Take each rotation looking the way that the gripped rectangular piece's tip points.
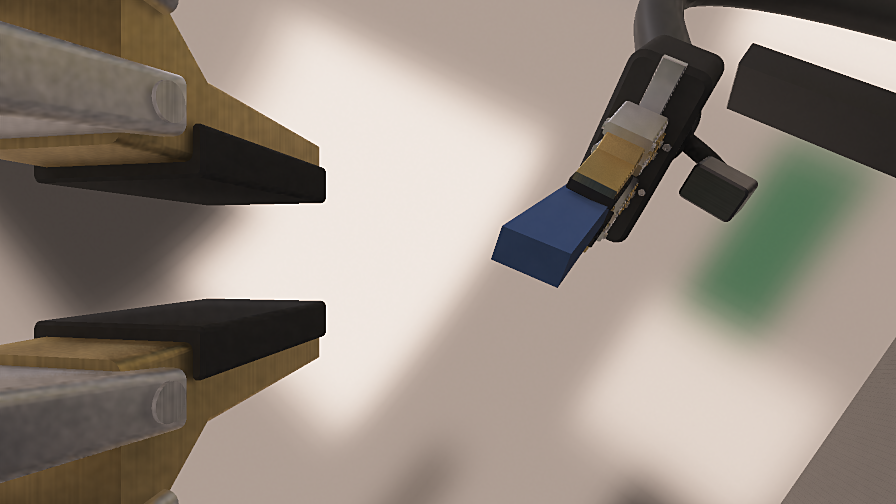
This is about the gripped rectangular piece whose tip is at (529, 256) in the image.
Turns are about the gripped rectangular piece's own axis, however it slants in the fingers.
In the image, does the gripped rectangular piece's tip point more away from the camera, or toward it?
toward

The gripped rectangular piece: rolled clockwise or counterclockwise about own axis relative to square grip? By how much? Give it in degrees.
6° clockwise

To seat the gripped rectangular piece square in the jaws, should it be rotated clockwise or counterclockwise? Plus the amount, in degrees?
6° counterclockwise
